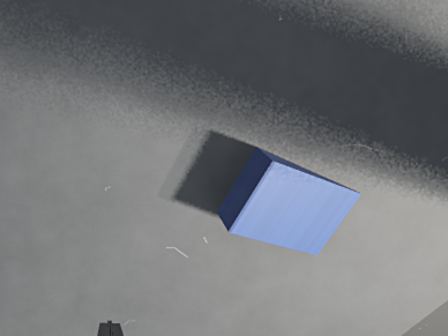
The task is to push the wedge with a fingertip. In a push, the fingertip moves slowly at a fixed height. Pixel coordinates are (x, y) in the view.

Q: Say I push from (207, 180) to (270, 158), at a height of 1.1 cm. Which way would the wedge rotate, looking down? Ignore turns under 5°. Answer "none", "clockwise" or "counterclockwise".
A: clockwise
